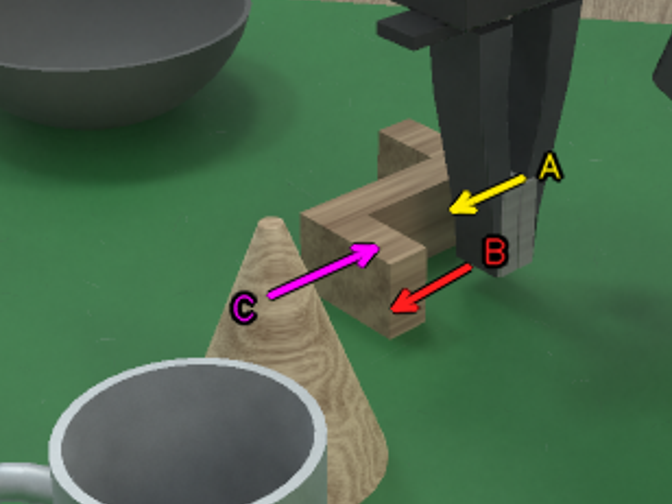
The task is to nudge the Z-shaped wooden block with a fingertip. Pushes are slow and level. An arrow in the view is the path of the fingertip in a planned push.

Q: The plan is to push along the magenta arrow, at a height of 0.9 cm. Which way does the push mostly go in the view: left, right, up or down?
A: right

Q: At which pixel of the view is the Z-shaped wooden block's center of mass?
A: (400, 220)

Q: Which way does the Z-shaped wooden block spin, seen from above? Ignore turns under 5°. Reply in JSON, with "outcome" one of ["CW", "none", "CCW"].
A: {"outcome": "none"}
